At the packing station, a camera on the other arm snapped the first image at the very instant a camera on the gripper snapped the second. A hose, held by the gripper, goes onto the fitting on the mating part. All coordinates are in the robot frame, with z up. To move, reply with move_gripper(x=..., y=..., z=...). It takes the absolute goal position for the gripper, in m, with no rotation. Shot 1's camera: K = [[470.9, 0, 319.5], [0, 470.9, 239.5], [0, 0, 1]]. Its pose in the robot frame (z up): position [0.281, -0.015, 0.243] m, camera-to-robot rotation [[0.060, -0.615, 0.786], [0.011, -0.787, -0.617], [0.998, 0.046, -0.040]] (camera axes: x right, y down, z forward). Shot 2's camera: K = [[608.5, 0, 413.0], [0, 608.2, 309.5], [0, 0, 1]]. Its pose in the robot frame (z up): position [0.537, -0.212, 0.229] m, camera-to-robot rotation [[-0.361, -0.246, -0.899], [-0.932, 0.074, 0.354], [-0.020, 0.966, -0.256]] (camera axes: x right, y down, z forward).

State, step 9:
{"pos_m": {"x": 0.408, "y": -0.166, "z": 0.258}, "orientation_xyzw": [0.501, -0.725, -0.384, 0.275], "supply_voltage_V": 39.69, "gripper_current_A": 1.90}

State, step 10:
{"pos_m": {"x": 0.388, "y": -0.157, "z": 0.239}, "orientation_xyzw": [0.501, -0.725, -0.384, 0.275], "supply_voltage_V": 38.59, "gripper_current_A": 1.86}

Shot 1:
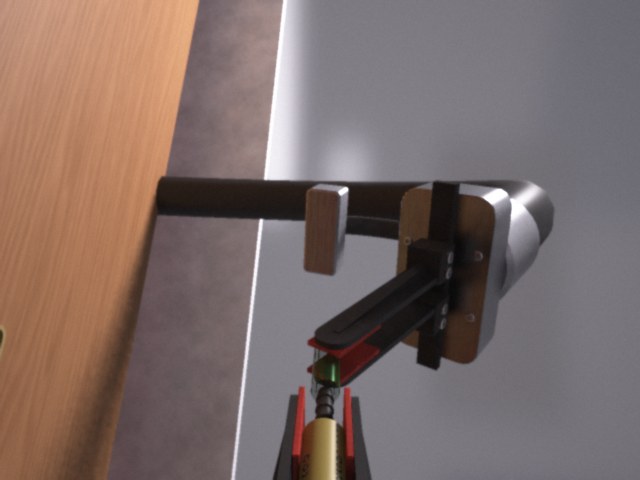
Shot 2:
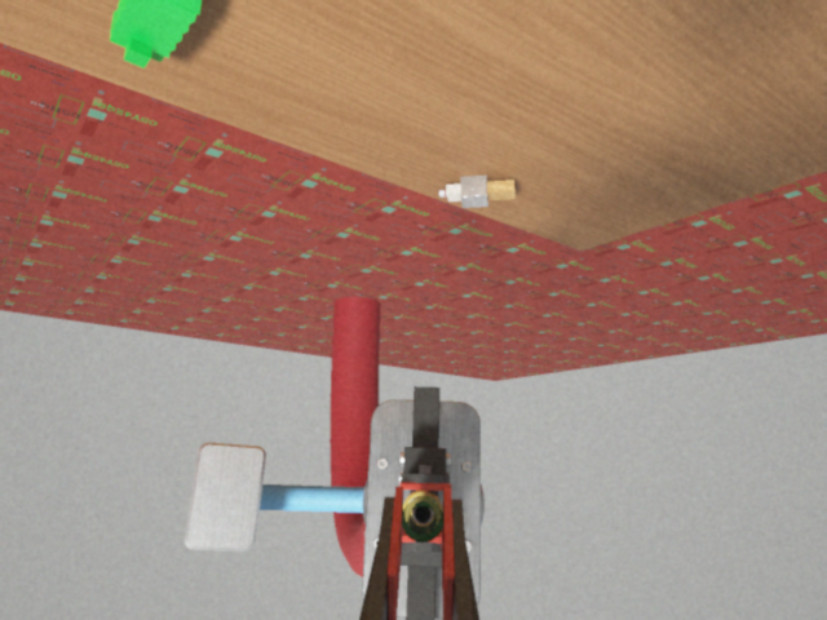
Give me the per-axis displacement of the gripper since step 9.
{"x": -0.020, "y": 0.009, "z": -0.019}
